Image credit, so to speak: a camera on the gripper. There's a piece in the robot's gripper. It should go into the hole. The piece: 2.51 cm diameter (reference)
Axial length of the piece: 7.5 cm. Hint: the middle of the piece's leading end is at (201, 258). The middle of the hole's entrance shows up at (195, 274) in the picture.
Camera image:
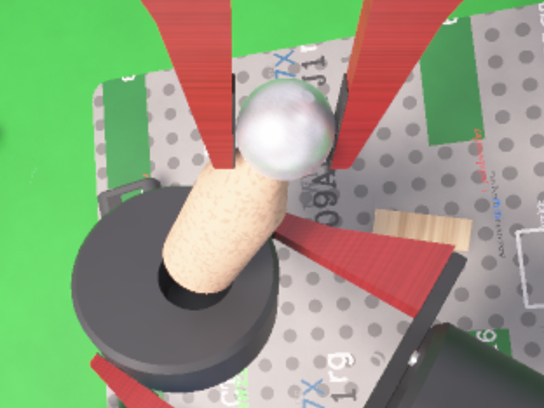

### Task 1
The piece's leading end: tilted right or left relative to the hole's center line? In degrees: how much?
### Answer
22° left

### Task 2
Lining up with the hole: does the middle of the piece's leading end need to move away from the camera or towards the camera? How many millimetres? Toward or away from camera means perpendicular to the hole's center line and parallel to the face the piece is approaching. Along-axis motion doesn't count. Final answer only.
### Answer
1.5 mm away

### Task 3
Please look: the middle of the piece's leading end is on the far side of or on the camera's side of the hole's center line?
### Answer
camera's side

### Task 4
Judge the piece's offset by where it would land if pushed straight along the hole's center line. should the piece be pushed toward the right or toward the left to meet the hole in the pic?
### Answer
toward the left

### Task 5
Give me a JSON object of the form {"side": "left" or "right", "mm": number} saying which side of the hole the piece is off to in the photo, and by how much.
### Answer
{"side": "right", "mm": 2.8}
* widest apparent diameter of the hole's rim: 77 px
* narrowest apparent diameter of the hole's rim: 68 px
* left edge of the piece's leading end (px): (164, 259)
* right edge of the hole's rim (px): (233, 266)
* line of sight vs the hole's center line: 27°
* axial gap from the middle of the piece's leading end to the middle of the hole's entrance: 13.7 mm
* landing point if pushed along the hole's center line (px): (204, 276)
